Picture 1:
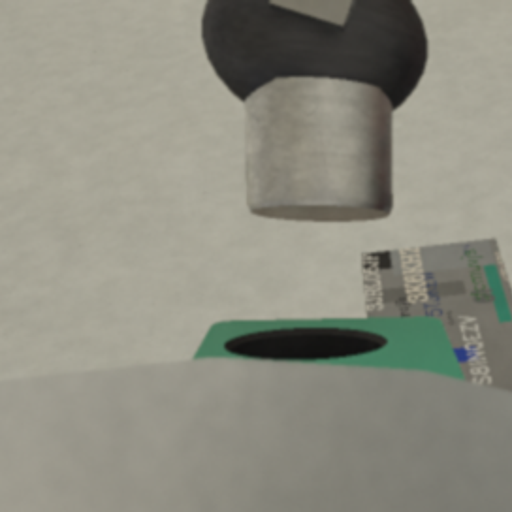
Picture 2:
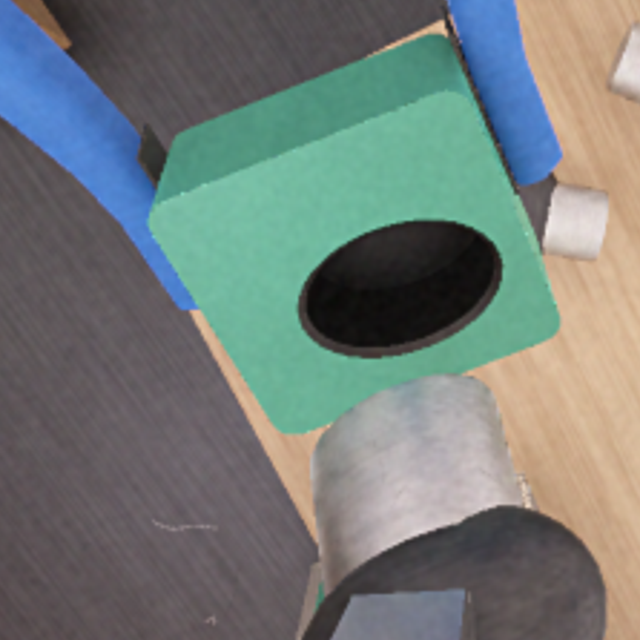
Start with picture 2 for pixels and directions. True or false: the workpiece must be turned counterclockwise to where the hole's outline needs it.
False
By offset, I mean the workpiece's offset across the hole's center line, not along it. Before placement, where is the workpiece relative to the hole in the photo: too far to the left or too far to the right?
It's too far to the left.
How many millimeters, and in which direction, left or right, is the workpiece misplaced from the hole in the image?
1 mm, left
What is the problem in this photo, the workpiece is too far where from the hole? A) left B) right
A
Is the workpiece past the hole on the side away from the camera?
Yes
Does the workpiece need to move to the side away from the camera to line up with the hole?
No
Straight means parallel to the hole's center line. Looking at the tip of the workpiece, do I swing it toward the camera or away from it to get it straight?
Away
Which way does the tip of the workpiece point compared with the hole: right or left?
Left
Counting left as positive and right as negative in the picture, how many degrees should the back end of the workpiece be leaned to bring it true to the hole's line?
5.1°
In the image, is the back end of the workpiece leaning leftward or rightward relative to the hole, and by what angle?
Rightward, 5.1°
